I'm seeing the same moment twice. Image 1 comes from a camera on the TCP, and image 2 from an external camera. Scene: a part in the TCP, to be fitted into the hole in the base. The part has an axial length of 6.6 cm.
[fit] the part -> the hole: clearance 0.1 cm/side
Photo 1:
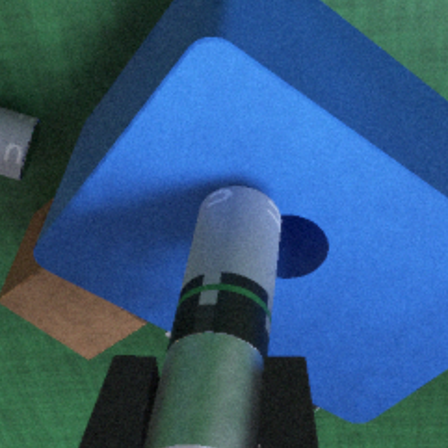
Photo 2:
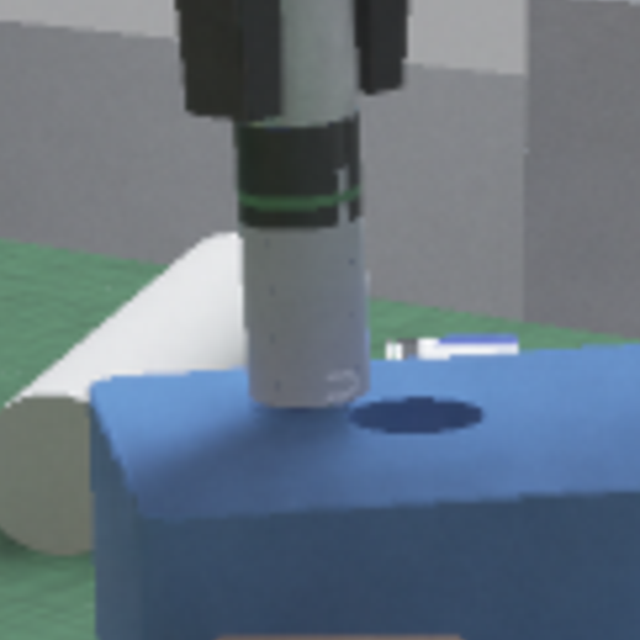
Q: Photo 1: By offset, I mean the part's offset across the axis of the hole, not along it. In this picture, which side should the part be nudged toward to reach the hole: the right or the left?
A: It should be nudged toward the right.
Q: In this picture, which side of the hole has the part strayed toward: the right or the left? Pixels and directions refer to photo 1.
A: It has strayed toward the left.
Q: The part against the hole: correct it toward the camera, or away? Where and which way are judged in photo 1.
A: away
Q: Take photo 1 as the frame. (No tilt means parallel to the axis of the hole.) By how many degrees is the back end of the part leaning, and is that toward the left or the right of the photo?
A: 3°, toward the left.
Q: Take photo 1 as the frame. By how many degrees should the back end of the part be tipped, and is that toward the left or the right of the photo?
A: 3°, toward the right.
